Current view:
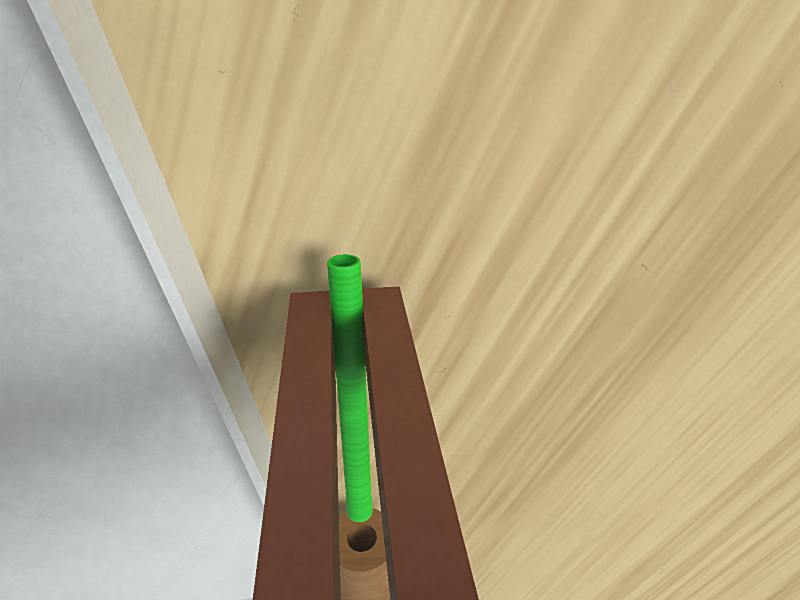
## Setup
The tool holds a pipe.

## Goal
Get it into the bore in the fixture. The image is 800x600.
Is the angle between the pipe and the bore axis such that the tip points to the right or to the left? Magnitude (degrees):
1 deg left
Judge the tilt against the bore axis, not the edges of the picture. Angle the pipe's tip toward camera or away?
away
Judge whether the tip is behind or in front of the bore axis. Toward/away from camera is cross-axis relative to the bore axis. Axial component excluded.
in front
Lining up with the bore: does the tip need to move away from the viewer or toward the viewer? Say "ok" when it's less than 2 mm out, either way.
away
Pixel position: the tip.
[359, 511]
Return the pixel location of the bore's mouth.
[361, 537]
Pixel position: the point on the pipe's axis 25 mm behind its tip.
[354, 434]
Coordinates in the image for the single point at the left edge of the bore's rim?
[346, 539]
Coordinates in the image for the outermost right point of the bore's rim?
[376, 535]
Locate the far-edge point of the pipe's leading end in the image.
[358, 501]
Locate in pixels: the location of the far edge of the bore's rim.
[360, 524]
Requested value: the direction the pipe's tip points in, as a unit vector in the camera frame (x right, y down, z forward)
[0.01, 0.87, 0.49]
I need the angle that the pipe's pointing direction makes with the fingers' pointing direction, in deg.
90
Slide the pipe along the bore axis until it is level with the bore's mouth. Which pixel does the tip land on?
[363, 550]
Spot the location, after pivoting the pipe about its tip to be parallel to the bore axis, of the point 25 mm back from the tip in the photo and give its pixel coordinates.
[353, 441]
